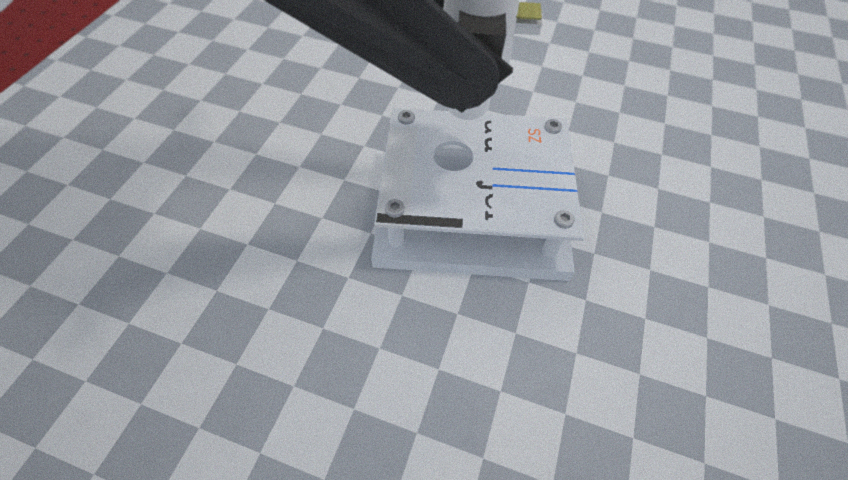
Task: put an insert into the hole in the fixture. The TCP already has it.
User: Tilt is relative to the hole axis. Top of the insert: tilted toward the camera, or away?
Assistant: Toward

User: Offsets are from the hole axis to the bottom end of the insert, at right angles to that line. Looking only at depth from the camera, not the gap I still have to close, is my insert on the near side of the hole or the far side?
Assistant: It's on the far side.

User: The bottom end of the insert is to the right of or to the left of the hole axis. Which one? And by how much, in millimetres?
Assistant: Right, 2.4 mm

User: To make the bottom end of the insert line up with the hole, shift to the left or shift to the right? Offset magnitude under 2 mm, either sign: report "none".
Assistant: Left

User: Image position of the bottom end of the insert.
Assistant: (467, 104)

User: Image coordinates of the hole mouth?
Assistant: (453, 155)

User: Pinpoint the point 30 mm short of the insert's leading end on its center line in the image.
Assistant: (479, 13)

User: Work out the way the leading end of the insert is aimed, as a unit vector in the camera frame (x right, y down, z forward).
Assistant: [-0.02, 0.48, 0.88]

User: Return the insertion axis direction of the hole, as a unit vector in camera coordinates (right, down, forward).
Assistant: [-0.02, 0.55, 0.84]

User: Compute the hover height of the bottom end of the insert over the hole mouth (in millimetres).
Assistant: 16.9 mm

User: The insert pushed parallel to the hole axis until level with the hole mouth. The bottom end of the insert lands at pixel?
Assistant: (462, 145)

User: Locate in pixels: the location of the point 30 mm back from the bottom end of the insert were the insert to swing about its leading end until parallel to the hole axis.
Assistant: (479, 8)

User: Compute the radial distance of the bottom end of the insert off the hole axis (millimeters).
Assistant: 5.5 mm
